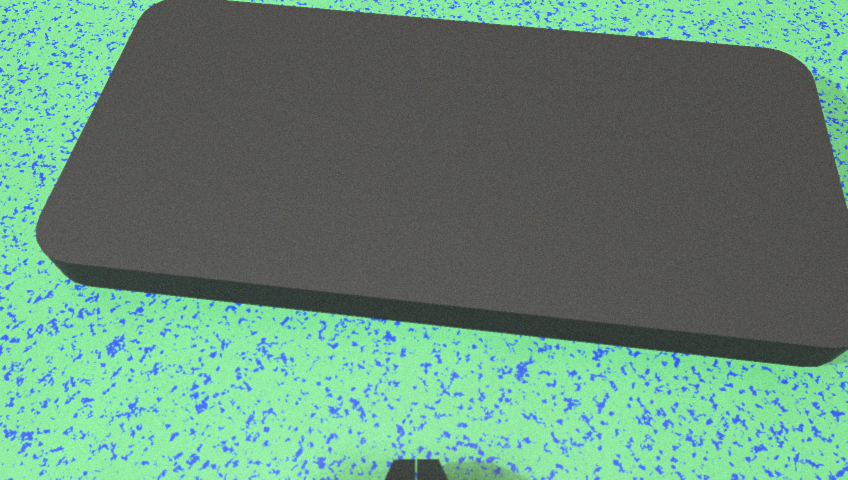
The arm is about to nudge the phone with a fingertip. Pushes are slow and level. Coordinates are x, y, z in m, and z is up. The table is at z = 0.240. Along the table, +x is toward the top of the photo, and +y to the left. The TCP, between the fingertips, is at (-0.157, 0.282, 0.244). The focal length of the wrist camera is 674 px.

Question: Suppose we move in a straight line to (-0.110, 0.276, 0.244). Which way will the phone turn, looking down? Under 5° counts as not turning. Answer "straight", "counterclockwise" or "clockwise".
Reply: straight
